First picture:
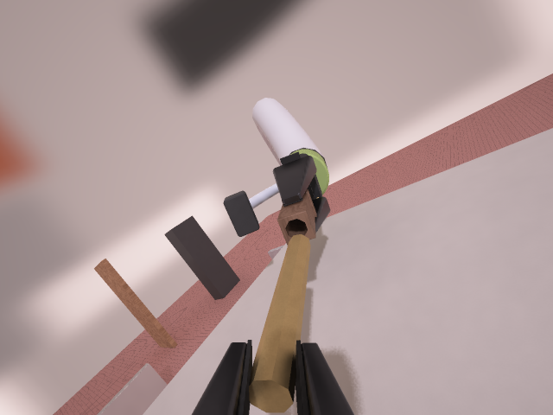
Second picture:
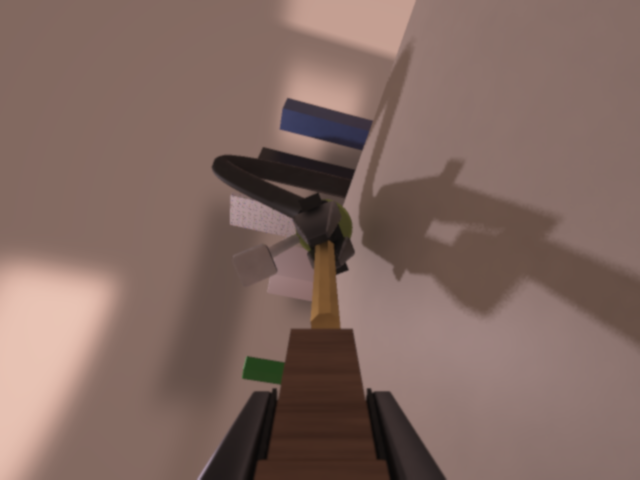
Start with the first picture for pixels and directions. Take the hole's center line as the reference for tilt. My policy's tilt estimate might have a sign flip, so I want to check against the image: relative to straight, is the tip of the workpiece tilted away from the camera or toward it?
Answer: The tip is tilted toward the camera.

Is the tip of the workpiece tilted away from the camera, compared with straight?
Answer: No

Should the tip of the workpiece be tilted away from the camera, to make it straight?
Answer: Yes

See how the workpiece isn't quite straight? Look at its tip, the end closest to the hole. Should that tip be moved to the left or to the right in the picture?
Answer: Left

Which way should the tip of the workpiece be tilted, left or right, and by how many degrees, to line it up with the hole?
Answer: Left, 3 degrees

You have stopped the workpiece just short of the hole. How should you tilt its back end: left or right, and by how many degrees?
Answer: Right, 3°

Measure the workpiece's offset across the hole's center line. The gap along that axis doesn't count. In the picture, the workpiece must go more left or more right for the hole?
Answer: More left

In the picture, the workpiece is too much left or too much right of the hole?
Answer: Too much right

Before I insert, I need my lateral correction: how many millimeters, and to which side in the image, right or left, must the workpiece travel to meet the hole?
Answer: 3.3 mm, left
